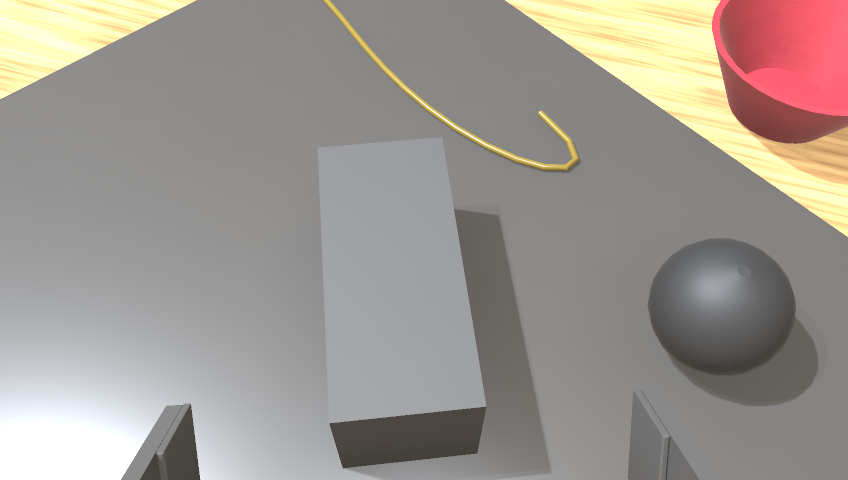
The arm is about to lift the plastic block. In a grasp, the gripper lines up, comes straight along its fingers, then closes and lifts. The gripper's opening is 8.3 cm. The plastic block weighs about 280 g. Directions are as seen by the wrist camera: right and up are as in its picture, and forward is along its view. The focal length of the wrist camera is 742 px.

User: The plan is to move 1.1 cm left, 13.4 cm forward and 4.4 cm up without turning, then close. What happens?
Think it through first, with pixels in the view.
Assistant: Open fingertips: (277, 228) and (499, 222)
Their height above the table: 5.9 cm
Way in: clear.
Between the pads: nothing. They close 0.3 cm to the side of it.
Answer: The fingers miss it, and close on air.

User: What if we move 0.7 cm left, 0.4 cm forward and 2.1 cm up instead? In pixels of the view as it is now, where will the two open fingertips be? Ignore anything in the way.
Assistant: (169, 336) and (590, 323)

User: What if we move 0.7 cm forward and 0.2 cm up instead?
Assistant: (207, 428) and (620, 415)

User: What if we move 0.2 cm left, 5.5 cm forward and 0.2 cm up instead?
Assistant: (253, 382) and (566, 372)
